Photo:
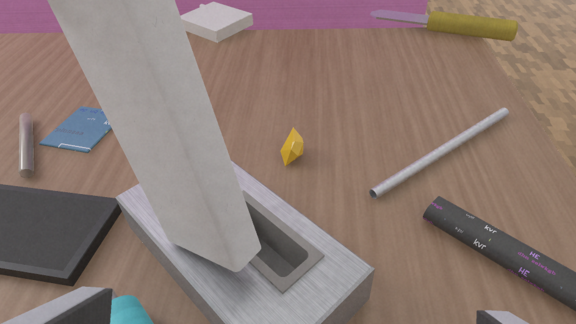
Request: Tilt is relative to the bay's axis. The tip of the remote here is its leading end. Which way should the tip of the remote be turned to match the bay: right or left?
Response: Left

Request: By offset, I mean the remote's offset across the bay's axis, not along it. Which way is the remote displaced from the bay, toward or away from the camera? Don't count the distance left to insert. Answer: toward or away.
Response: toward

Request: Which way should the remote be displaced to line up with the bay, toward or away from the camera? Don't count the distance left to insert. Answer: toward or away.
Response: away

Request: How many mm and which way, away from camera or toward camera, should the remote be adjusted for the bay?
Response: 3.4 mm away from the camera.

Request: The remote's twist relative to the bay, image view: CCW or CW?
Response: CCW

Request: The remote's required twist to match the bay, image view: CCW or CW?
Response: CW

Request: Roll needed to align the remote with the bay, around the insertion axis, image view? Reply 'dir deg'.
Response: cw 11

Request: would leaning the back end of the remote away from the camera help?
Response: no

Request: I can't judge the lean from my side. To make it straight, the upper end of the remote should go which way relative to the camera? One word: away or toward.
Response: toward

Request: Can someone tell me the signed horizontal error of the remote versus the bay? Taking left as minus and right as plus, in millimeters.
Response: -21.0 mm

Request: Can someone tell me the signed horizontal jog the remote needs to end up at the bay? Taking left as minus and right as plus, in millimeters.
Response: +21.0 mm
